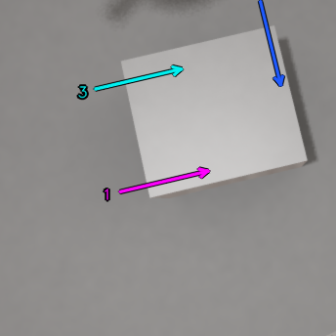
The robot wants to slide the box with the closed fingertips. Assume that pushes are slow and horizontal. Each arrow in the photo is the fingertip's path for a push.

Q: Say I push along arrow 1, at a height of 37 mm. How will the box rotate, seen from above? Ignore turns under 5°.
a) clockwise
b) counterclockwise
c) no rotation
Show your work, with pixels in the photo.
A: The push goes from (120, 191) to (207, 171).
In the photo, it goes mostly right.
The center of mass is at (218, 118).
The push's line passes below the center of mass.
Pushing right, below the center of mass, turns it counterclockwise.
Answer: b
